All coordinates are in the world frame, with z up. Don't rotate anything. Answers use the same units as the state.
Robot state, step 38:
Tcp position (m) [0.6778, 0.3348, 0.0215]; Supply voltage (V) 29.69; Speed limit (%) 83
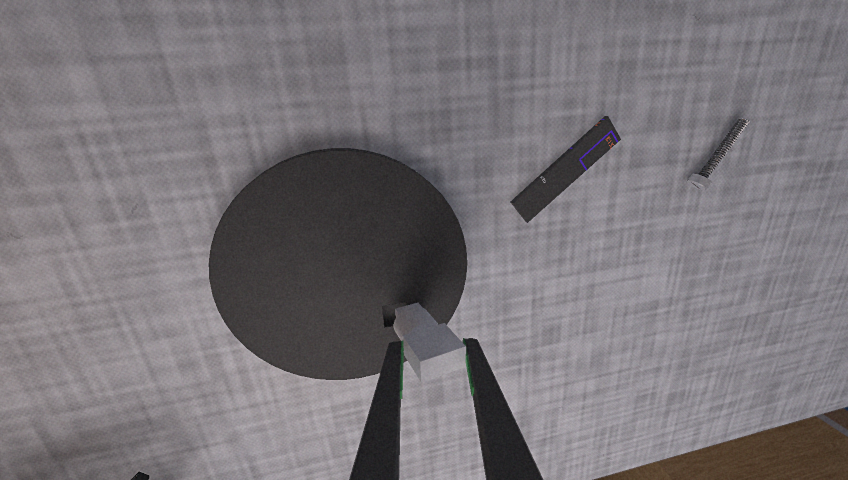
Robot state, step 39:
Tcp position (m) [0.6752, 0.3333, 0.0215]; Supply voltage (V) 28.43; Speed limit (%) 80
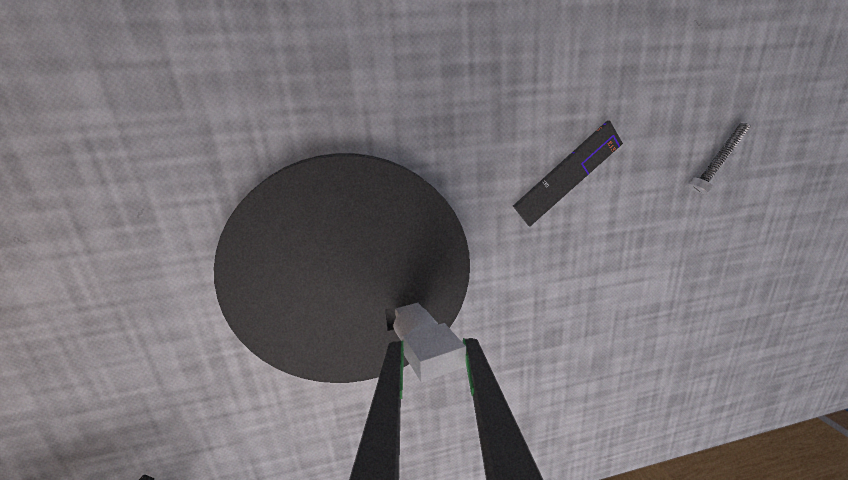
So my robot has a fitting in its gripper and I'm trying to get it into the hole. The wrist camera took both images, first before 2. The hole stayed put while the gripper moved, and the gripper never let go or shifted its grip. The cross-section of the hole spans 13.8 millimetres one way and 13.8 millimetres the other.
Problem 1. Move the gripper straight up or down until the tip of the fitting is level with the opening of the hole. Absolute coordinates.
[0.6752, 0.3333, 0.0172]
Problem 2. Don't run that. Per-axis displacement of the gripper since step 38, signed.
[-0.0026, -0.0015, 0.0000]
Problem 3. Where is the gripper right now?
[0.6752, 0.3333, 0.0215]
